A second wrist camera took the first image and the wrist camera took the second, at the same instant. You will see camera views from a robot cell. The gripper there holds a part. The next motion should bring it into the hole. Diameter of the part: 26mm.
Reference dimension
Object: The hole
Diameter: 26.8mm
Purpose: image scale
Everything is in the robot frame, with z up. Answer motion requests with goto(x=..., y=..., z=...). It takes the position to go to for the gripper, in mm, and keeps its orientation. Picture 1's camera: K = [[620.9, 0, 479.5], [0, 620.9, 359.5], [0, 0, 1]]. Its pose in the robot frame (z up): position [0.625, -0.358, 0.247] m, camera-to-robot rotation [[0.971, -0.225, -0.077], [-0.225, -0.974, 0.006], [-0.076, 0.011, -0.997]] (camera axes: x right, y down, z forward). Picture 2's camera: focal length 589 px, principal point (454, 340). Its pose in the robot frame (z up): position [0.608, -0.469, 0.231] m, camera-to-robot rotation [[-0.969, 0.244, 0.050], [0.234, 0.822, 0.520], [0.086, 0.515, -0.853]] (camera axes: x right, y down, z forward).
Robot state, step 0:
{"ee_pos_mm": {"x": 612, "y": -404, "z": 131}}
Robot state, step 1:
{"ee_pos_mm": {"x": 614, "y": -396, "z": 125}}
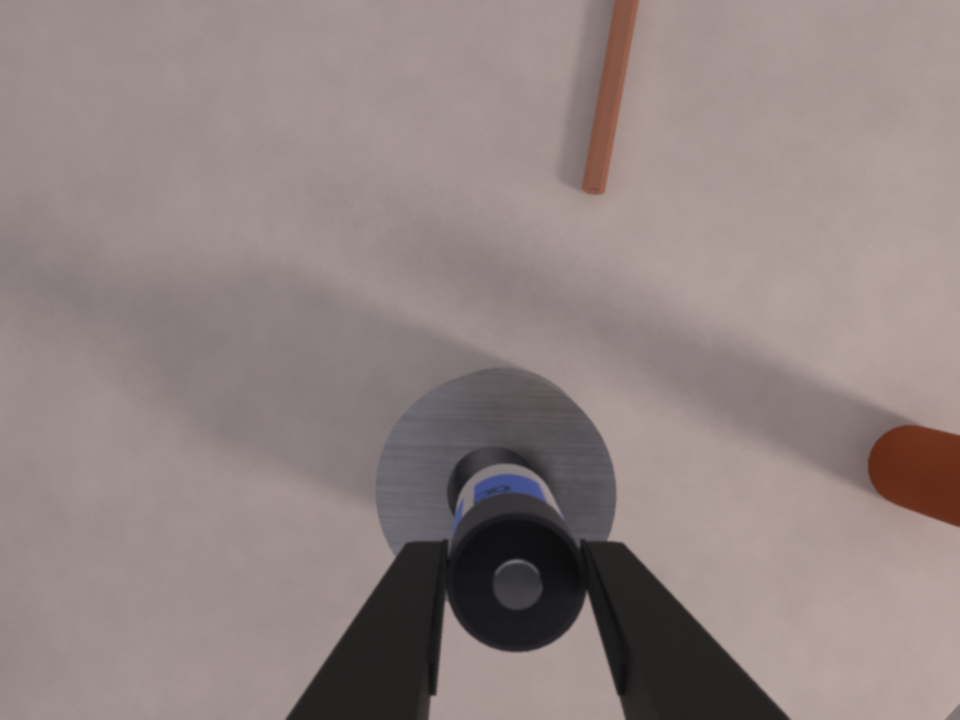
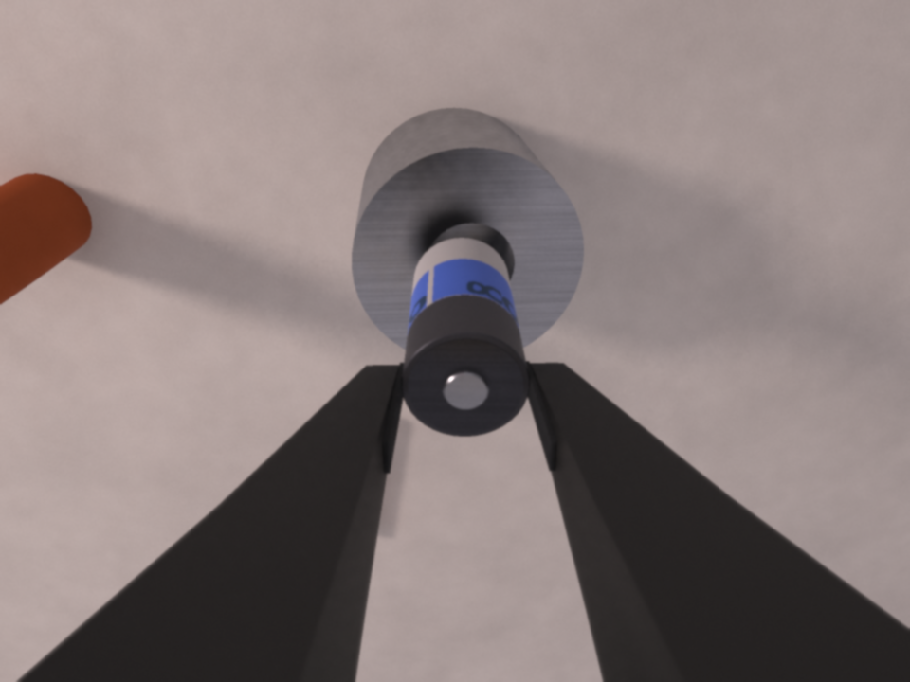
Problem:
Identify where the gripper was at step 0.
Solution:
{"x": 612, "y": -404, "z": 131}

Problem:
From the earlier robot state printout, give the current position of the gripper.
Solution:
{"x": 614, "y": -396, "z": 125}

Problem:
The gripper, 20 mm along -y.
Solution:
goto(x=614, y=-416, z=125)
